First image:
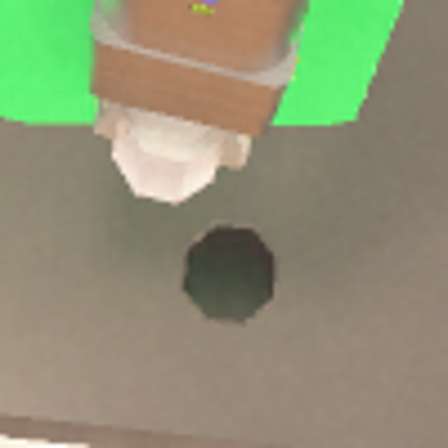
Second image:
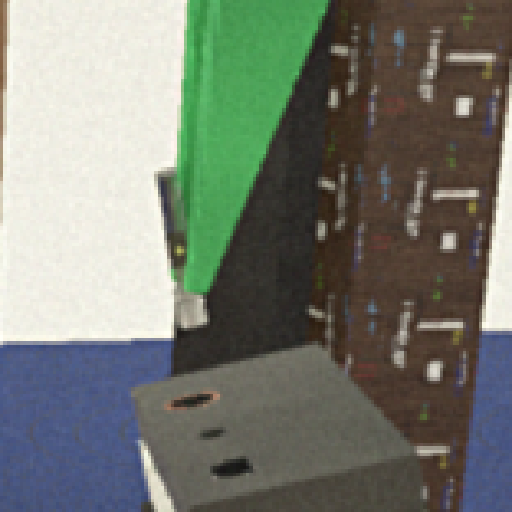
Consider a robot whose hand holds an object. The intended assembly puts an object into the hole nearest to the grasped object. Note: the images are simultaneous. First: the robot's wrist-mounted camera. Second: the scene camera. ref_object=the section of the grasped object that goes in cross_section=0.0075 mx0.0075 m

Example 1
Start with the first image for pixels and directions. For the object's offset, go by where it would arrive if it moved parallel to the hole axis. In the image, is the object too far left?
Yes
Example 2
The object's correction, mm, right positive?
7 mm
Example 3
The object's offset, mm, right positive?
-7 mm
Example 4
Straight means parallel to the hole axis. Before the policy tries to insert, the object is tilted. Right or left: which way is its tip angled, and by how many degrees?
Left, 2 degrees
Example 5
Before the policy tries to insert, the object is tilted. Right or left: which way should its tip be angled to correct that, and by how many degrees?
Right, 2 degrees
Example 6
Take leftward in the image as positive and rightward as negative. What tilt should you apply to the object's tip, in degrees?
-2°
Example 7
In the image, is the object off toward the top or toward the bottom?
Top
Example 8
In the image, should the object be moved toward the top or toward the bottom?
Bottom
